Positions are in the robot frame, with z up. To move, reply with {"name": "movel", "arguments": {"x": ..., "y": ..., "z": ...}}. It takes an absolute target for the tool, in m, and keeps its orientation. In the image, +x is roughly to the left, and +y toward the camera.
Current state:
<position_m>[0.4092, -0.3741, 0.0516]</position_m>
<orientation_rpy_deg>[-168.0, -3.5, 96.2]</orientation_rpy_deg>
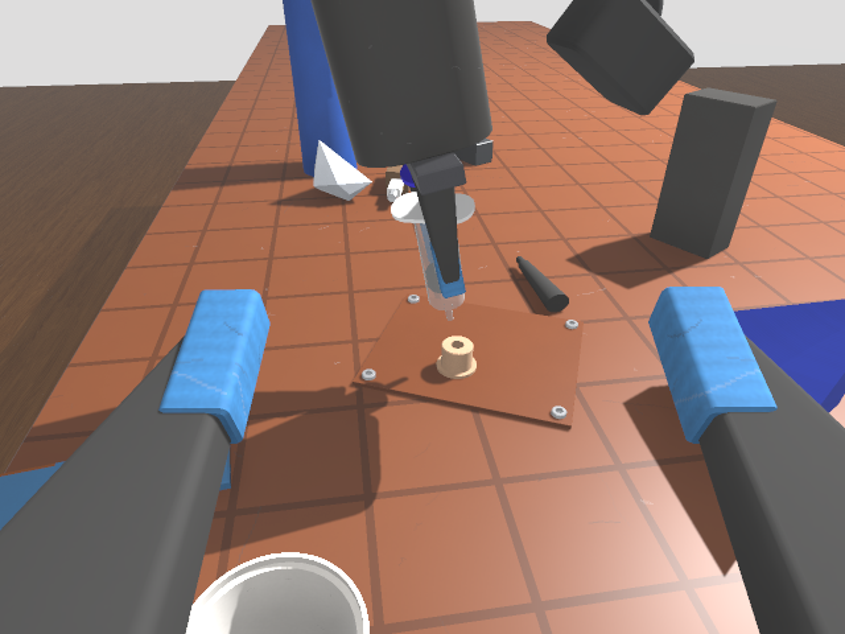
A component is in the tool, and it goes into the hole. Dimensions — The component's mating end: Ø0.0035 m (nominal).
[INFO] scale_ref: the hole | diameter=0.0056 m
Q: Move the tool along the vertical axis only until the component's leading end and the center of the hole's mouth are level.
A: {"name": "movel", "arguments": {"x": 0.4092, "y": -0.3741, "z": 0.0399}}
